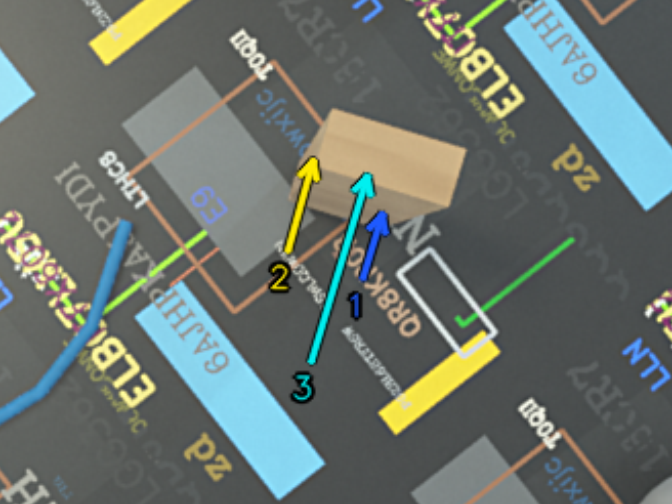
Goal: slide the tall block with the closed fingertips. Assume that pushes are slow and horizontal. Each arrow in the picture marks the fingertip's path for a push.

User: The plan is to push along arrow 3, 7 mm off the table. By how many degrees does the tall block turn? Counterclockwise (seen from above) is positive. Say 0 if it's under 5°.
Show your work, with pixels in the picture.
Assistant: The push goes from (311, 361) to (367, 176).
In the picture, it goes mostly up.
The center of mass is at (360, 179). Projected to the push's height, it's at (341, 193).
The push's line passes right of the center of mass.
Pushing up, right of the center of mass, turns it counterclockwise.
Answer: 51
